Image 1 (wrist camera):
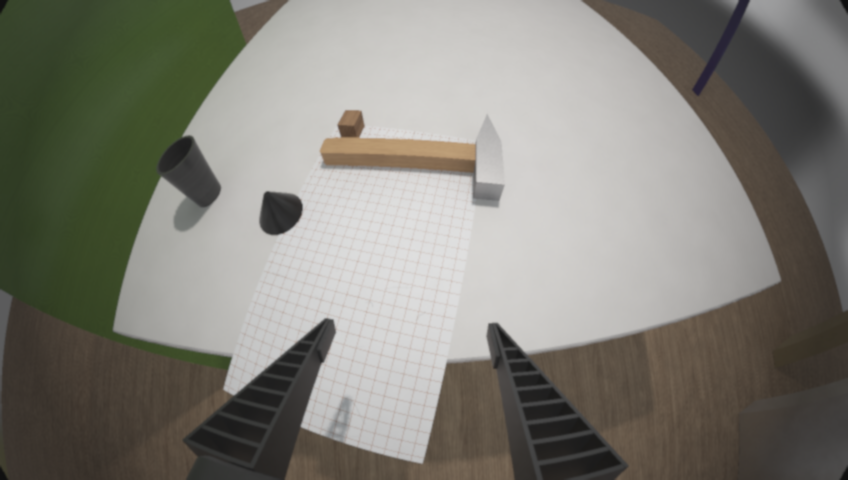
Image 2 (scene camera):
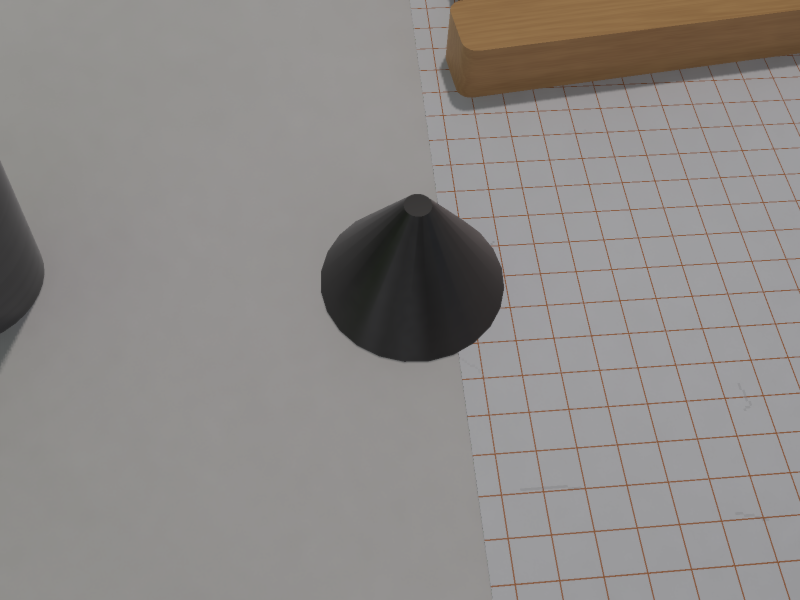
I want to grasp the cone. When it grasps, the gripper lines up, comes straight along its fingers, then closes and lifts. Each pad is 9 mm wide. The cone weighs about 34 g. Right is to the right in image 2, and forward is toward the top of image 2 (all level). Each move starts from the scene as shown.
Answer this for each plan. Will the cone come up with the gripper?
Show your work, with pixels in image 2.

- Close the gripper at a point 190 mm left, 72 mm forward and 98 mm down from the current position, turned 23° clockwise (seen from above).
Open fingertips: (289, 298) and (564, 332)
Their height above the table: 8 mm
Way in: clear.
The fingers overlap it by 6 mm from their tips.
They meet a corner or a slope.
That's too steep for friction to hold.
Answer: No.

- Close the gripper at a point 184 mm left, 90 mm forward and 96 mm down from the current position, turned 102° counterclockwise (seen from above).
Open fingertips: (383, 166) and (517, 365)
Their height above the table: 10 mm
Way in: clear.
The fingers overlap it by 11 mm from their tips.
They meet a corner or a slope.
That's too steep for friction to hold.
Answer: No.
